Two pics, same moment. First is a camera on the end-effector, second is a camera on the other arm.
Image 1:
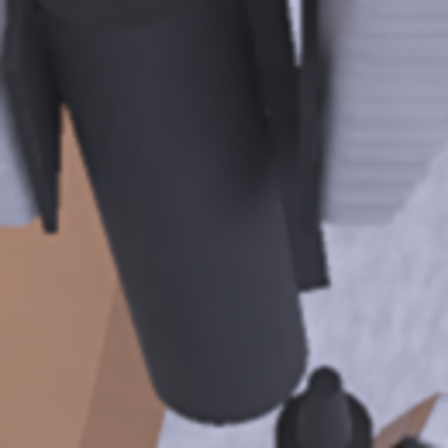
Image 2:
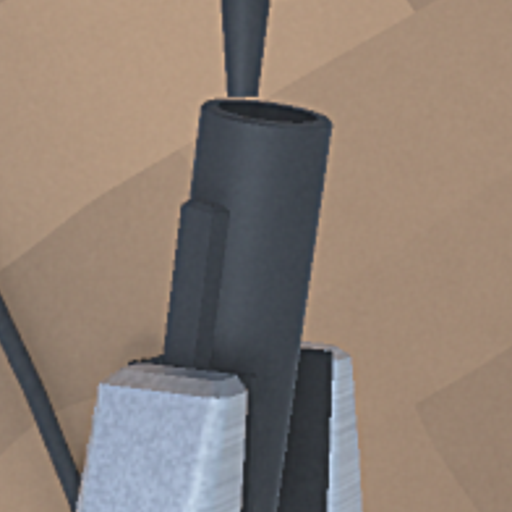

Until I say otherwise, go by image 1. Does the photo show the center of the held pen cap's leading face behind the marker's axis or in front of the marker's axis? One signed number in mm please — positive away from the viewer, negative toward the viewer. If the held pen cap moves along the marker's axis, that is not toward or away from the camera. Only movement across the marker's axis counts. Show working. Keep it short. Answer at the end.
Image 1: leading end at (228, 360), marker at (324, 381)
Image 2: leading end at (267, 111), marker at (242, 97)
Let g be the gap along the axis, d the offset away from image 1's camera, and s the offset to the right in image 1
s ≈ -7.3 mm
In image 1 it looks 1.6 mm out along the axis: 0.44 g + 0.9 d + 0.05 s = 1.6
In image 2 it looks 1.3 mm out along the axis: 1.0 g = 1.3
Solving: g = 1.3 mm, d = 1.5 mm
So: 1.5
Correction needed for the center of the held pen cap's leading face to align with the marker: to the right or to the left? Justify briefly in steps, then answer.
Leading end at (228, 360), marker at (324, 381)
Gap along the axis ≈ 1.2 mm
Pushed straight on, it lands at (229, 367)
Its miss has a component of 94.3 px to the left
Scale that way ≈ 12.84 px/mm
Offset = 94.3 / 12.84 = 7.3 mm
So: Right
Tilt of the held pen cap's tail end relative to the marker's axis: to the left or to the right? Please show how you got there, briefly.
Leading end at (228, 360)
30 mm back along its center line: (161, 80)
If it were straight, that would be at (206, 142)
The difference has a component of 43.5 px to the left
At about 16.03 px/mm, that's 43.5 / 16.03 = 2.7 mm
Its tail end leans asin(2.7 / 30) = 5° that way, so its leading end points to the right
So: Left
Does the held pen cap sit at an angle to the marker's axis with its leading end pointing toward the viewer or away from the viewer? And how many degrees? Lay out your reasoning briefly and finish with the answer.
If it were straight, the held pen cap would be seen about 27° from end-on
It's seen about 37° from end-on
Its tail end leans 37 - 27 = 10° away from the viewer, so its leading end points toward the viewer
So: Toward, 10 degrees
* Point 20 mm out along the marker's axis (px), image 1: (325, 251)
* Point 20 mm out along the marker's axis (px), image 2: (235, 320)
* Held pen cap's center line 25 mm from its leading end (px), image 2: (233, 361)
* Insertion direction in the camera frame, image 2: [0.04, -1.00, -0.06]
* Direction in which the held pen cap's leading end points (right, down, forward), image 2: [0.14, -0.97, -0.22]
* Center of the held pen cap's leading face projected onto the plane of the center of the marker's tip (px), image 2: (267, 98)
